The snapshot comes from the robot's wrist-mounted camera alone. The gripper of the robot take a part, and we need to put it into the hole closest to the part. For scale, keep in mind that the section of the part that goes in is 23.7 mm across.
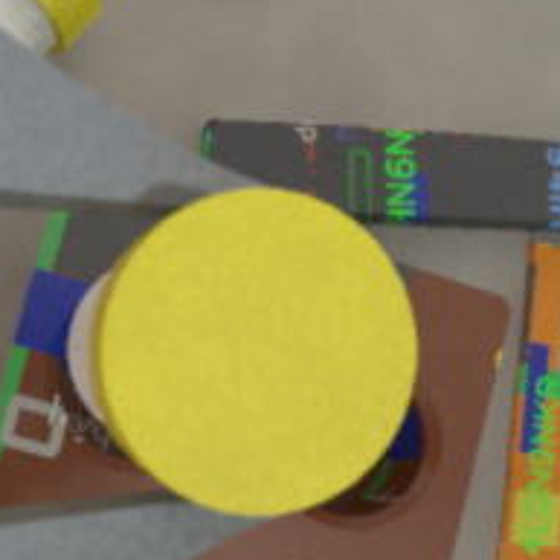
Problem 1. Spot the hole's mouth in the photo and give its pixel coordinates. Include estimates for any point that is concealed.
(139, 378)

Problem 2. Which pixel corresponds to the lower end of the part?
(159, 349)

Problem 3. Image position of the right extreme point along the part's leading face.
(239, 351)

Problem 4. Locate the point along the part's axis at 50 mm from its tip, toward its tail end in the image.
(263, 352)

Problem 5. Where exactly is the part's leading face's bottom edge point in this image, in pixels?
(157, 432)

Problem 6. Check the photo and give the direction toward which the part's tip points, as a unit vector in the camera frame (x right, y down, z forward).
[-0.38, -0.07, 0.92]

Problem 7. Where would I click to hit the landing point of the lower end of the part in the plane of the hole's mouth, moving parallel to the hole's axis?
(136, 364)

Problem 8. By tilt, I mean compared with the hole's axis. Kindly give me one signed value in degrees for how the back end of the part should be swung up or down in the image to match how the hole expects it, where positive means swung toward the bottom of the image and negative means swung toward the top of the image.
-5.0°

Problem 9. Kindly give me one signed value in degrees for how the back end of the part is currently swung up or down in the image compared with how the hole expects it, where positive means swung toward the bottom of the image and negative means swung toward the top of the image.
+5.0°

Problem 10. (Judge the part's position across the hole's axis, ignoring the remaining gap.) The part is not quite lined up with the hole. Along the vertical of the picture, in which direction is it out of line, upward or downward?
Upward

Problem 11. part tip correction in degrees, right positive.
3.2

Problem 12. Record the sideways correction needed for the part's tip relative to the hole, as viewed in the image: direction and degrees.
Right, 3.2°

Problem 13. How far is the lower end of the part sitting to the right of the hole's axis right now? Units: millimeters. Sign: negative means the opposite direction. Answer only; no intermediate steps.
0
